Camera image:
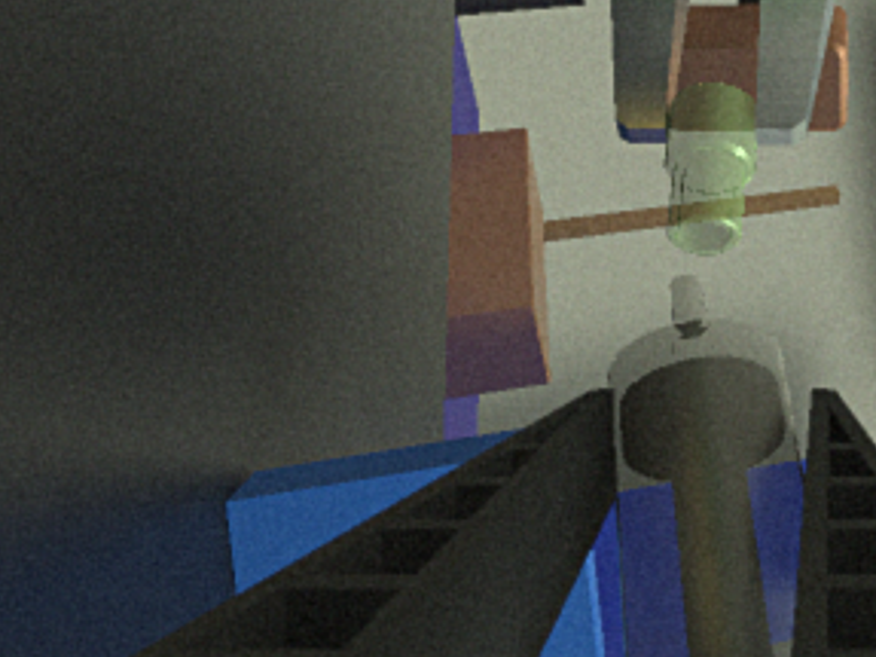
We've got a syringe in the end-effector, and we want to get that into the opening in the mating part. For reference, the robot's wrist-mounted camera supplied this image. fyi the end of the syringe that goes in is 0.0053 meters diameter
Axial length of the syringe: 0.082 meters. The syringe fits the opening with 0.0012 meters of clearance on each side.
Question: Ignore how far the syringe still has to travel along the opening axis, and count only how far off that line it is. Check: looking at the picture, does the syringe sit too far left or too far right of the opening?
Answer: Too far left

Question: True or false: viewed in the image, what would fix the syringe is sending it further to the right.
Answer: True

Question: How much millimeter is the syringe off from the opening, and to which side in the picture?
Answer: 2 mm to the left

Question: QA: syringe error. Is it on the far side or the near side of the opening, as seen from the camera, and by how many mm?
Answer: Far side, 1 mm

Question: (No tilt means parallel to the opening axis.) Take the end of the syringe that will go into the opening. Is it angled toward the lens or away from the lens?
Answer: Away from the lens

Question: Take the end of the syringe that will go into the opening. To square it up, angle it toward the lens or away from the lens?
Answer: Toward the lens

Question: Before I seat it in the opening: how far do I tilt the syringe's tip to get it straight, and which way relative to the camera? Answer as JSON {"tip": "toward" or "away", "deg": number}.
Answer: {"tip": "toward", "deg": 6}

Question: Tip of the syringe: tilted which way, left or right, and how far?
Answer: 10° to the left

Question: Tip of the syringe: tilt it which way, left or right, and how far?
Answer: 10° to the right

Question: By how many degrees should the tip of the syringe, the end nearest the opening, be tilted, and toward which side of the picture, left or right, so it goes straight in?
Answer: 10° to the right
